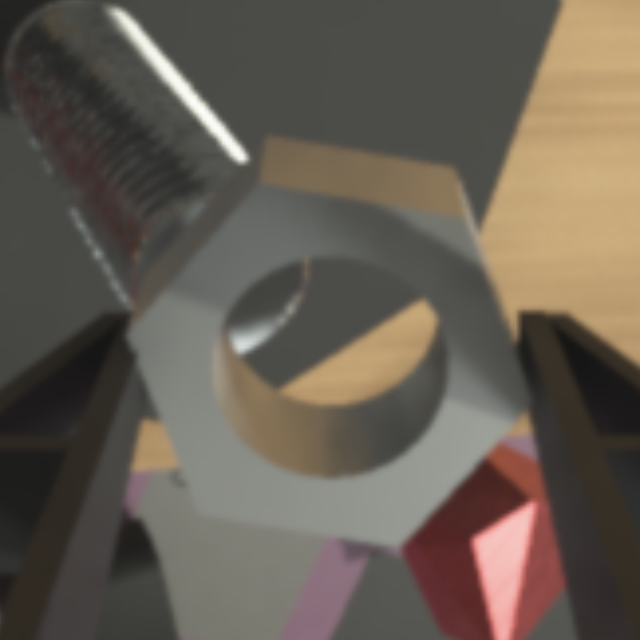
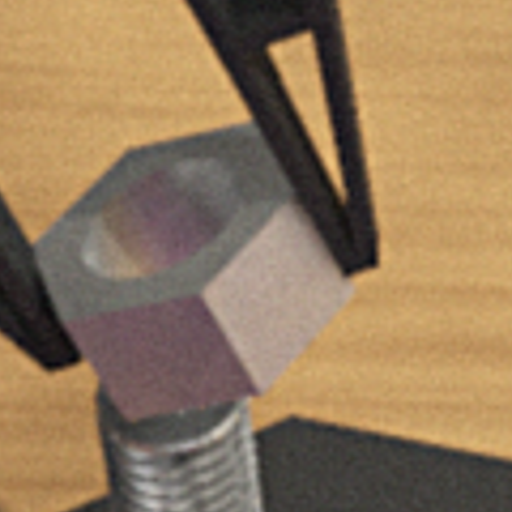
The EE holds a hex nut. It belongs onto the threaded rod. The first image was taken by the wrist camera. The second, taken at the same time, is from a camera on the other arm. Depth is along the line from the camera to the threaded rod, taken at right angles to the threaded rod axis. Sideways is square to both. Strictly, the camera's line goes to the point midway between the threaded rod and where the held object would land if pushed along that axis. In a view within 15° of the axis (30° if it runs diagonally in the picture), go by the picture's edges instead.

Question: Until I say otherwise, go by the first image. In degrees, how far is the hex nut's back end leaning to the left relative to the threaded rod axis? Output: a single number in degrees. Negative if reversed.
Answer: +13

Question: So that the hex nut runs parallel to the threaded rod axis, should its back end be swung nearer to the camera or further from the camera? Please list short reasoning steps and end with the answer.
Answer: Leading end at (331, 304)
10 mm back along its center line: (330, 350)
If it were straight, that would be at (378, 363)
The difference has a component of 33.3 px nearer to the camera
At about 11.07 px/mm, that's 33.3 / 11.07 = 3.0 mm
Its back end leans asin(3.0 / 10) = 17° that way, so its leading end points further from the camera
So: Further
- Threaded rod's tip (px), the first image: (222, 279)
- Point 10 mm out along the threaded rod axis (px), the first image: (260, 334)
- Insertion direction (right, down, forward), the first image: [-0.35, -0.32, 0.88]
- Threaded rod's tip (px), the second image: (169, 391)
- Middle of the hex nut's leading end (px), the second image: (223, 319)
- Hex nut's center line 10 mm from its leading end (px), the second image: (179, 245)
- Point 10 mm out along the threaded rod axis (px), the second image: (159, 324)
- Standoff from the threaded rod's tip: 9.1 mm
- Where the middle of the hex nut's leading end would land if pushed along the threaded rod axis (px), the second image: (230, 380)
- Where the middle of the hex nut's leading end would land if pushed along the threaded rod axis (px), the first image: (293, 256)

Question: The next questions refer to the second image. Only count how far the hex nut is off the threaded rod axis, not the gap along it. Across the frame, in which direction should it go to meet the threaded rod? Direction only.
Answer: left

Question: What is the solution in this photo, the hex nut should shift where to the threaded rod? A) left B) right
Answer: A

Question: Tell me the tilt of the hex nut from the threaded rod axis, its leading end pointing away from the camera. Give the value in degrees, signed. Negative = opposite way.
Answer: -11
